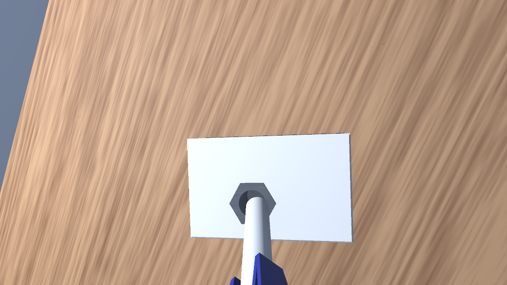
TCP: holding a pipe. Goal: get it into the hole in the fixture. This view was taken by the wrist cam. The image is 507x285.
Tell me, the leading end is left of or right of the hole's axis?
right
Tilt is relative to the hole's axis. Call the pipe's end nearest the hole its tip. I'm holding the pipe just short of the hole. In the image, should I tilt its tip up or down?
Down
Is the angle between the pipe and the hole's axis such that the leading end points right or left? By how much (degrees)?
left, 10°
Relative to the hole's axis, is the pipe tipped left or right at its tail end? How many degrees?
right, 10°
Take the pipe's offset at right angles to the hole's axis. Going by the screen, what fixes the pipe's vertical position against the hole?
Bring it higher
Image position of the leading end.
(257, 207)
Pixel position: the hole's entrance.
(252, 203)
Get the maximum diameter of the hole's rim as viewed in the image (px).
28 px
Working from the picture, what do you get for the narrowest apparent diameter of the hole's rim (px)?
27 px
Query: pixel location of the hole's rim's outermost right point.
(266, 204)
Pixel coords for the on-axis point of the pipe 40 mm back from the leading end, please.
(257, 245)
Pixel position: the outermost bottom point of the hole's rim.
(252, 217)
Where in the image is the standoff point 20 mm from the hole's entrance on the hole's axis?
(245, 211)
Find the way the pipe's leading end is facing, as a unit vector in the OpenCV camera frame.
[0.01, -0.31, 0.95]
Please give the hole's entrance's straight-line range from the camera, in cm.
20.7 cm
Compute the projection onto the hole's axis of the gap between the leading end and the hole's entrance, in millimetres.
2.6 mm
